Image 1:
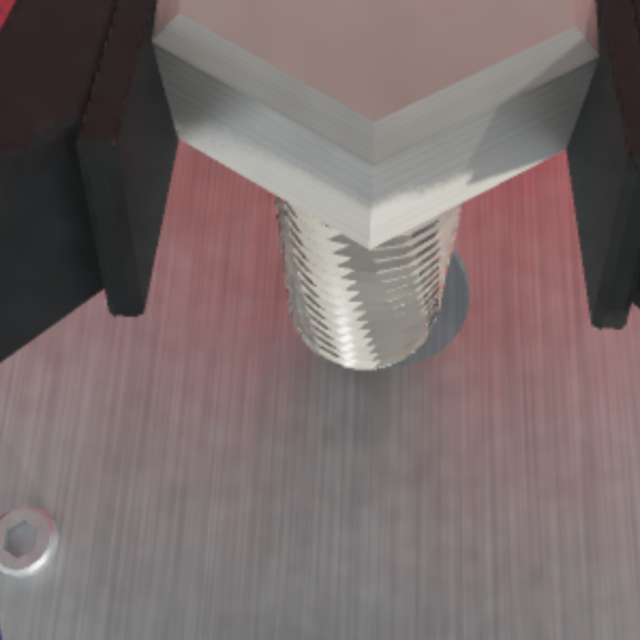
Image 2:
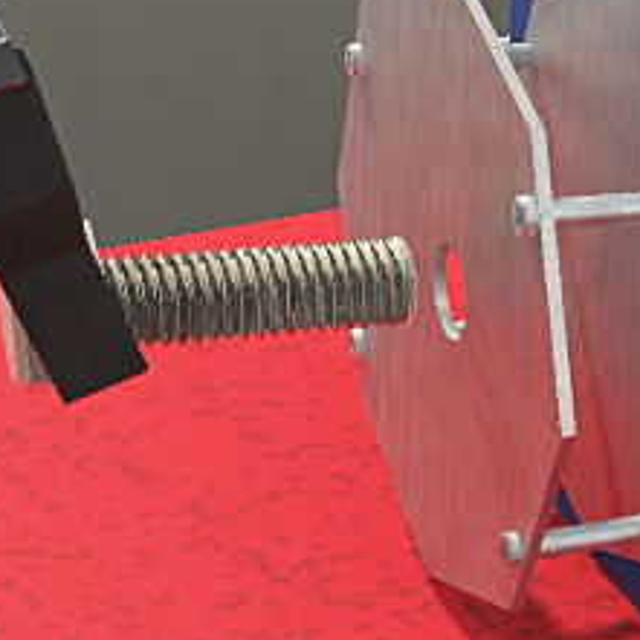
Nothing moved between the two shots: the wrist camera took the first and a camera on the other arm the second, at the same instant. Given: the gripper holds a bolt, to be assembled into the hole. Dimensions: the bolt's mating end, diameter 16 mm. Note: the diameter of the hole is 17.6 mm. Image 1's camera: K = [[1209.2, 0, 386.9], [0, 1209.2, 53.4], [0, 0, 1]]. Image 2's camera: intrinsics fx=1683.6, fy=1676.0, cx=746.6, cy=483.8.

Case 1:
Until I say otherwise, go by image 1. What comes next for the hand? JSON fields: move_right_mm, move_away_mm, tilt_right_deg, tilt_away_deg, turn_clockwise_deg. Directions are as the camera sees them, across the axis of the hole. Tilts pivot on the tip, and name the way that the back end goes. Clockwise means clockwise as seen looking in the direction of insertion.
{"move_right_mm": 2.9, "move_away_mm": 4.4, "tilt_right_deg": 0, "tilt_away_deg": 1, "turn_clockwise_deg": 0}
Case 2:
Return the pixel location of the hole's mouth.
[392, 289]
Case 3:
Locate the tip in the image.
[364, 297]
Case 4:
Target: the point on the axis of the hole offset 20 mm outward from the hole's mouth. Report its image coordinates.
[398, 220]
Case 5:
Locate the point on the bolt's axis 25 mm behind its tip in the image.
[368, 201]
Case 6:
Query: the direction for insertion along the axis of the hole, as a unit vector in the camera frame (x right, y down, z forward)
[-0.03, 0.51, 0.86]
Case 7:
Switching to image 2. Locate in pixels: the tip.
[403, 280]
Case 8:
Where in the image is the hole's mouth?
[449, 291]
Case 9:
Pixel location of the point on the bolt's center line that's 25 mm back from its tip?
[259, 292]
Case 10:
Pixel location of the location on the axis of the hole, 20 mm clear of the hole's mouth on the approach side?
[340, 302]
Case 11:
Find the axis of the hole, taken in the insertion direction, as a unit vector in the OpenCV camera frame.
[0.88, -0.14, 0.46]
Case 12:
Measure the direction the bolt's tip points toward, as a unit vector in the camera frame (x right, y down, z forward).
[0.88, -0.13, 0.46]
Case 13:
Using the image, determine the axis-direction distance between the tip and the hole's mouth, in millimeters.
9.6 mm
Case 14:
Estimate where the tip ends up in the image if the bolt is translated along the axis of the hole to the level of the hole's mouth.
[455, 276]
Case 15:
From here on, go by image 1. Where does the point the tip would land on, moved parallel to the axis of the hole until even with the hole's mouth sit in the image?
[363, 326]
